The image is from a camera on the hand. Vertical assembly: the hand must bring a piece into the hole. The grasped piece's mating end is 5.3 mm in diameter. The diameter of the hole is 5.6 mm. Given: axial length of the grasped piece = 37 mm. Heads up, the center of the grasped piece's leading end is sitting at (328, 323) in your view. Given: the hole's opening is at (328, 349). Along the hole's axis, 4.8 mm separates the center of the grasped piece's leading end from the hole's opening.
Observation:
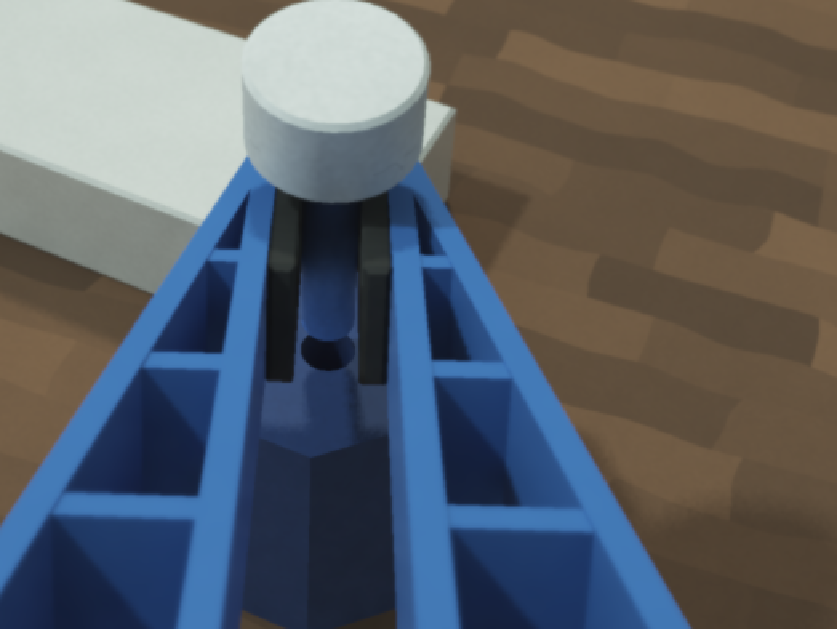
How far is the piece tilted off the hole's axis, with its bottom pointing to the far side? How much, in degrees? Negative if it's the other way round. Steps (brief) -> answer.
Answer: If it were straight, the piece would be seen about 42° from end-on
It's seen about 35° from end-on
Its top leans 42 - 35 = 7° to the near side, so its bottom points to the far side
Answer: 7
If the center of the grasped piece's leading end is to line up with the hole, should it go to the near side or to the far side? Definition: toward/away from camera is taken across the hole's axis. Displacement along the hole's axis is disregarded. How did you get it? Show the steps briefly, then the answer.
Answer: Bottom at (328, 323), hole at (328, 349)
Gap along the axis ≈ 4.8 mm
Pushed straight in, it lands at (327, 355)
Its miss has a component of 5.9 px to the near side
Scale that way ≈ 7.64 px/mm
Offset = 5.9 / 7.64 = 0.8 mm
Answer: far side
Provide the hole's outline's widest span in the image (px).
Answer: 55
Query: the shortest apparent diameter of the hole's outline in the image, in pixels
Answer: 42
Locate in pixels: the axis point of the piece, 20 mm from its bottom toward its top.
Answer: (331, 192)
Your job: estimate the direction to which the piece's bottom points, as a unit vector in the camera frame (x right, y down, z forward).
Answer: [-0.01, 0.70, 0.71]
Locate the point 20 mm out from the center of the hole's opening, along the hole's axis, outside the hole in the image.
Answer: (332, 207)
